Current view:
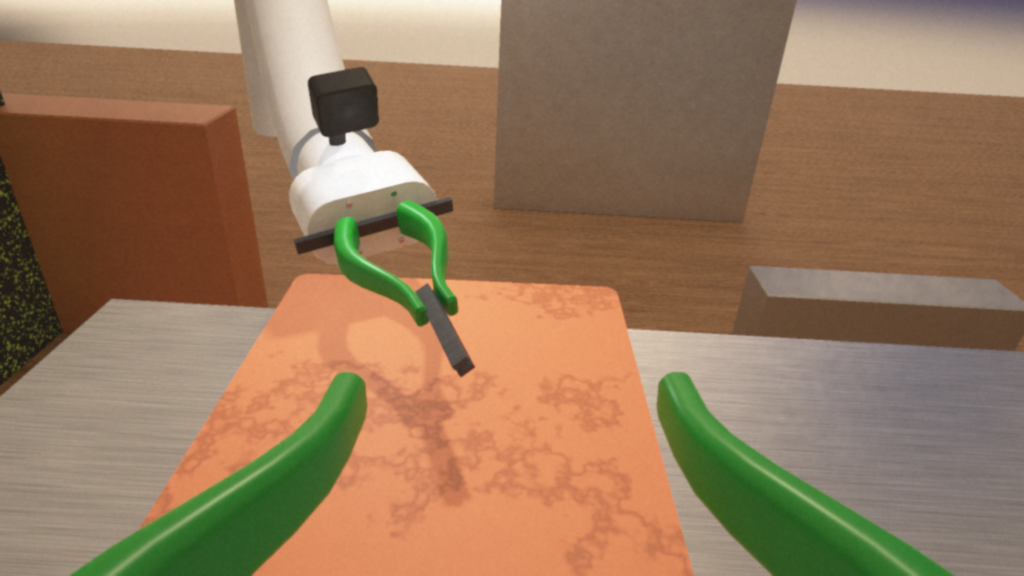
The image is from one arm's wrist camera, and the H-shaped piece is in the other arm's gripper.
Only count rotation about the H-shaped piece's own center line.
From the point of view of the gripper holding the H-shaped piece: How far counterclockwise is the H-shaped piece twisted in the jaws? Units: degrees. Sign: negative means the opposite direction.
-25.0

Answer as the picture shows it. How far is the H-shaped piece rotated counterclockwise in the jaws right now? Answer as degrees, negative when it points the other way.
25.0

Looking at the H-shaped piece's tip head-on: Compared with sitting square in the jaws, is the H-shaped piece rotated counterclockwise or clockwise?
counterclockwise

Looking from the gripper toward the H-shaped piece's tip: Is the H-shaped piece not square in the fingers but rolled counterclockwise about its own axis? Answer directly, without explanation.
no
